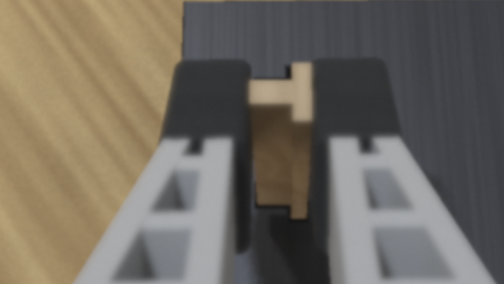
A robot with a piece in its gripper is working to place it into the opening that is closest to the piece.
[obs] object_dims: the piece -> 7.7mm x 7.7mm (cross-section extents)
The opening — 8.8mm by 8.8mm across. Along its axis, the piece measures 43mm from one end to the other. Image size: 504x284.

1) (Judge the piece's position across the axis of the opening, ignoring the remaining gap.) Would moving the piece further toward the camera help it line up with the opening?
No

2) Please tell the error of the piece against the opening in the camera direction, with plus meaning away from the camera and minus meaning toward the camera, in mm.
-2 mm
